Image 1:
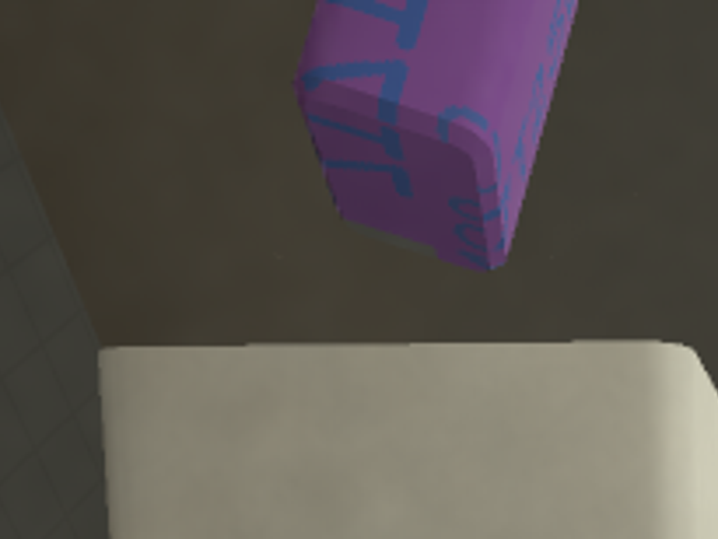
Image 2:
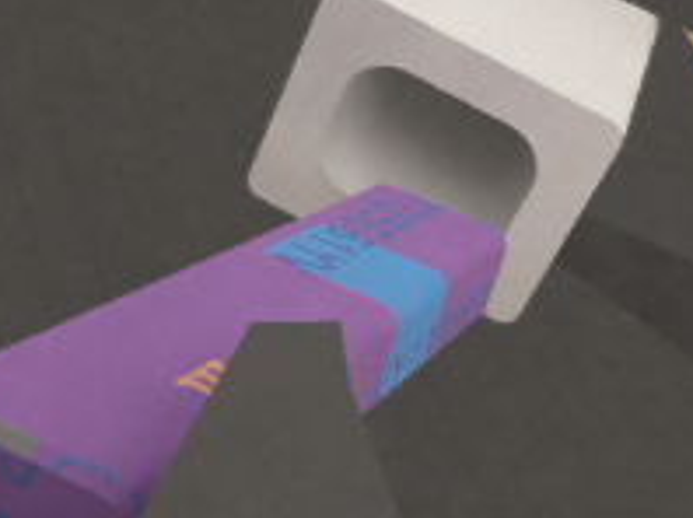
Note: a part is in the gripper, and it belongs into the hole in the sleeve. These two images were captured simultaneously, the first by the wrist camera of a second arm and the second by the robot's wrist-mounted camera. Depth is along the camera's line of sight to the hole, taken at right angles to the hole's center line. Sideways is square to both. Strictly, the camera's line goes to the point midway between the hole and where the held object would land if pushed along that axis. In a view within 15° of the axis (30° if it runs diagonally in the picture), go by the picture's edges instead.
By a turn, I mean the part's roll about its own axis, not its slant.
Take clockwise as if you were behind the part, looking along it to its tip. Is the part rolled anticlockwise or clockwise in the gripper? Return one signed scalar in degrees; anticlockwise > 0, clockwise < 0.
-19.5
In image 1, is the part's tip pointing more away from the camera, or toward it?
toward
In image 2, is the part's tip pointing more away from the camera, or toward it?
away
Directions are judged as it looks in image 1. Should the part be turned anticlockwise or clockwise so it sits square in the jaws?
clockwise
